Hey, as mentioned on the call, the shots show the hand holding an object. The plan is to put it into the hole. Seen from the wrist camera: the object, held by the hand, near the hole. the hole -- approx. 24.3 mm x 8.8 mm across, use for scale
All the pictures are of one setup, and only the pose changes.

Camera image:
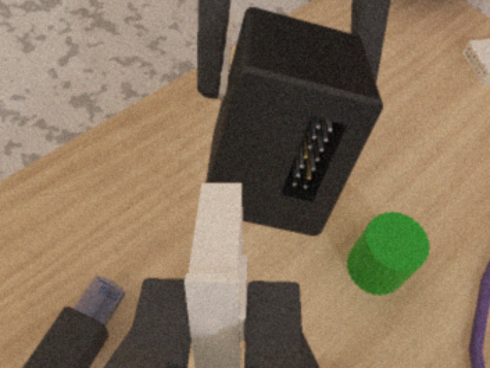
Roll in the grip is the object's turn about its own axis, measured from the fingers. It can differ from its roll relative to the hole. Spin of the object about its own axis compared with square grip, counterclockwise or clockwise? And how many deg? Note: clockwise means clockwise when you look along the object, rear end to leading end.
Counterclockwise, 0.8°

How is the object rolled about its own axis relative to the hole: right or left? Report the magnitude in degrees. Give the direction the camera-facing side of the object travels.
Left, 15.3°

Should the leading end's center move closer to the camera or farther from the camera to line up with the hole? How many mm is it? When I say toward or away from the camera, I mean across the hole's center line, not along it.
Closer, 6.1 mm

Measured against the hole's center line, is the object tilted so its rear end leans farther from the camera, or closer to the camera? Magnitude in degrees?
Closer, 2.9°

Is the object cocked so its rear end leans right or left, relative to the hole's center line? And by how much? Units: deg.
Right, 0.9°
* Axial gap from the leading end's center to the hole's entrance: 15.9 mm

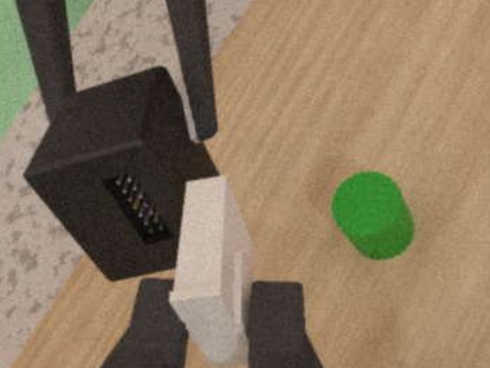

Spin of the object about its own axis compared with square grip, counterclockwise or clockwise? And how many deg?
Counterclockwise, 14.0°

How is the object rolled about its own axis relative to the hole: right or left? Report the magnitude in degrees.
Right, 5.1°

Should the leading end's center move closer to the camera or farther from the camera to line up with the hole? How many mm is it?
Farther, 14.8 mm

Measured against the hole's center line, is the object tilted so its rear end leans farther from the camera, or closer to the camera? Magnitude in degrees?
Farther, 3.5°

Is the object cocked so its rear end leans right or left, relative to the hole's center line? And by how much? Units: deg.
Right, 1.8°
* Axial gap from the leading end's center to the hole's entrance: 11.7 mm
